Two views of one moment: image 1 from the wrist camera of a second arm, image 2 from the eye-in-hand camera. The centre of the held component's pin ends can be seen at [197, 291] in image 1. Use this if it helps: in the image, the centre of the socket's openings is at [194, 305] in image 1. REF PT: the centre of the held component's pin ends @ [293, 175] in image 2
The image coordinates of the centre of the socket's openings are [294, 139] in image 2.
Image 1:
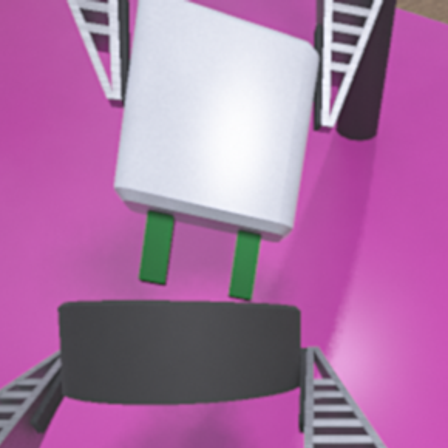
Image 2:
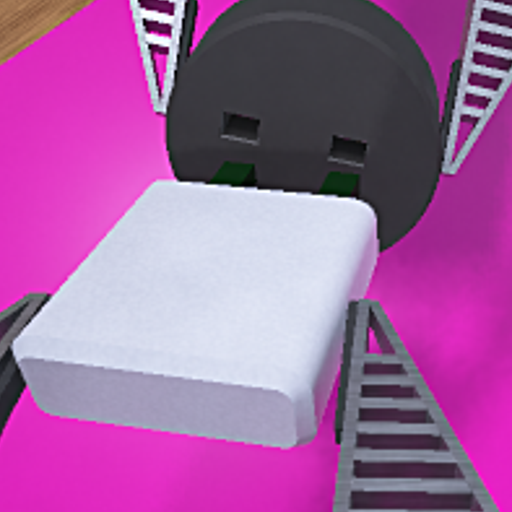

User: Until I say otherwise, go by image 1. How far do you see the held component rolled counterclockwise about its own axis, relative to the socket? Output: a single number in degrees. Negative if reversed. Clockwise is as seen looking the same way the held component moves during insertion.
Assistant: 12
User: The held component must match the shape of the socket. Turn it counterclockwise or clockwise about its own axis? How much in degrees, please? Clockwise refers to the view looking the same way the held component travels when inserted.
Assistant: Clockwise, 12 deg
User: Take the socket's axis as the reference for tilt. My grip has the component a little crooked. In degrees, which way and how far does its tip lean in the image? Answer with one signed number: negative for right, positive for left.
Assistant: 9°
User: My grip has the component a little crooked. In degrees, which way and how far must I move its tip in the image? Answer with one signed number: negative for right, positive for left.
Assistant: -9°
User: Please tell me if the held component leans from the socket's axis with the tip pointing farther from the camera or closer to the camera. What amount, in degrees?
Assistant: 0 deg
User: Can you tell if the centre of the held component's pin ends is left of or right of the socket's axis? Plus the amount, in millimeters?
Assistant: Right, 1 mm
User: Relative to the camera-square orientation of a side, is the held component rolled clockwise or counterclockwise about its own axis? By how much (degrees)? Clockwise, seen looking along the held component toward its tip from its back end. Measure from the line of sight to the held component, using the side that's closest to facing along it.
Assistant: Clockwise, 4 deg
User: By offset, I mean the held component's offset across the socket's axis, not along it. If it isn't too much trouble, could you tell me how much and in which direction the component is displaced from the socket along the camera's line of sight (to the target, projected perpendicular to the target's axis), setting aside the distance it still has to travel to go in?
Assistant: 6 mm away from the camera
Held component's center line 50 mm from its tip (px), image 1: [225, 95]
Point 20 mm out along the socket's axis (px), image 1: [192, 221]
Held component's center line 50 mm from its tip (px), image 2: [200, 331]
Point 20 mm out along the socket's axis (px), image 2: [281, 187]
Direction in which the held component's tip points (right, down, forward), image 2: [0.16, -0.64, 0.75]
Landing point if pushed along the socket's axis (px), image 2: [295, 166]
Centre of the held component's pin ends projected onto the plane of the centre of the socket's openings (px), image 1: [197, 306]
